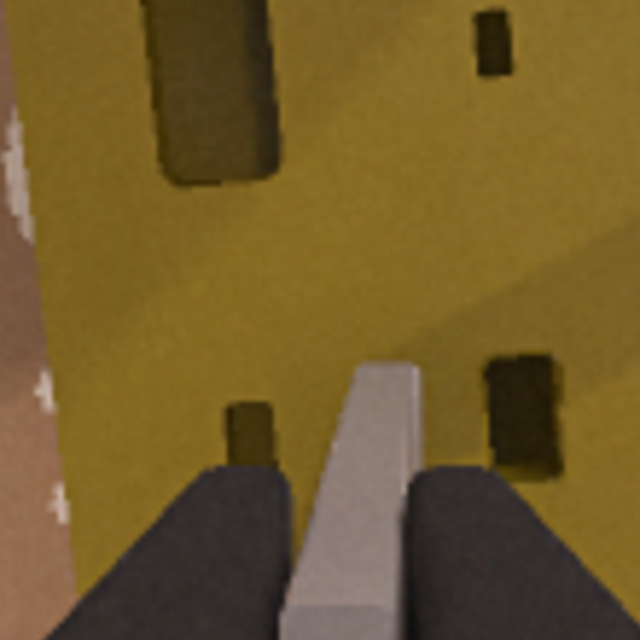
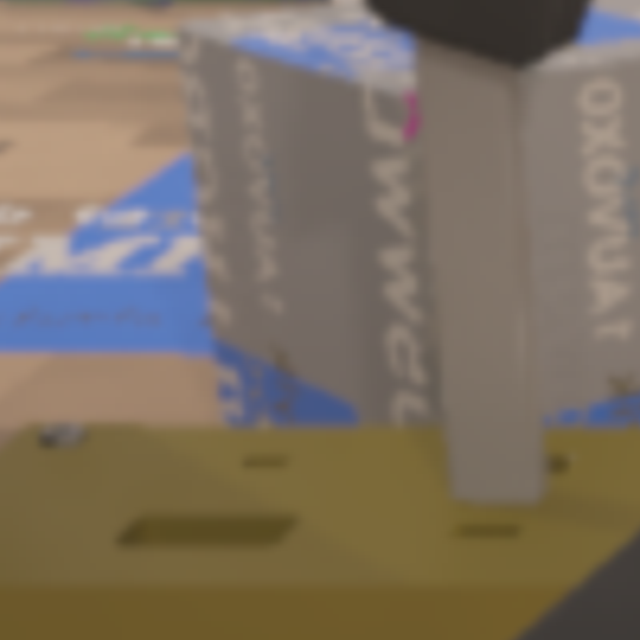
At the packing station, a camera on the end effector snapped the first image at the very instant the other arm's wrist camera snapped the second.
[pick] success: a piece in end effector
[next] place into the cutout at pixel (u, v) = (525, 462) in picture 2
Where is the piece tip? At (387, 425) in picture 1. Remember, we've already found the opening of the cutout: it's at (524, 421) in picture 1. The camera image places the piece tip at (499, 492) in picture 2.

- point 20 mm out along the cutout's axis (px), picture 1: (546, 480)
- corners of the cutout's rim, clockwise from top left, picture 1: (482, 360), (555, 353), (565, 481), (493, 487)
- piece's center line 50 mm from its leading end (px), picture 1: (350, 630)
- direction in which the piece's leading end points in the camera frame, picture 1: [0.05, -0.20, 0.98]
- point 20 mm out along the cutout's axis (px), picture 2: (510, 260)
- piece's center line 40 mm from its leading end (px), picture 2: (465, 64)
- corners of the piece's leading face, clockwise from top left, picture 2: (463, 481), (549, 485), (536, 503), (449, 499)
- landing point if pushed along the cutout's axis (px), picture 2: (500, 495)
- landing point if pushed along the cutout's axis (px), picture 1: (387, 424)
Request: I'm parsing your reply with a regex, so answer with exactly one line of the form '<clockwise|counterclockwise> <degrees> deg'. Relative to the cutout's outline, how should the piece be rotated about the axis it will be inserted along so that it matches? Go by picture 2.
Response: counterclockwise 5 deg
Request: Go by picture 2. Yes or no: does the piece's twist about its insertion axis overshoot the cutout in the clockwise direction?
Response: Yes
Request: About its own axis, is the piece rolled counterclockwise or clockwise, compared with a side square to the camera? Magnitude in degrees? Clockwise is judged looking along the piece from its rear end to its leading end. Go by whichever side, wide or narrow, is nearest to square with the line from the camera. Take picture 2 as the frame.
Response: Unclear from this view: somewhere between 42 deg clockwise and 9 deg clockwise. I'd look again from closer, or from another side.
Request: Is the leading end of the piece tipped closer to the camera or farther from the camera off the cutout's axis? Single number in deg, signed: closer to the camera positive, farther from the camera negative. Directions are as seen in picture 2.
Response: -2
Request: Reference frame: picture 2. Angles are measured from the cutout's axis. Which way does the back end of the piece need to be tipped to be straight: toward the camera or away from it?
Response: The back end needs to be tipped away from the camera.
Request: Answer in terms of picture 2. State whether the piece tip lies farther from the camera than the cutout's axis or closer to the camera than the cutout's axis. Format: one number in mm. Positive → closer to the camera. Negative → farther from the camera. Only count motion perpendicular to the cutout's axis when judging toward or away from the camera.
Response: 8.7
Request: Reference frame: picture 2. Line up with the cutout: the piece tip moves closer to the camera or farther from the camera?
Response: farther
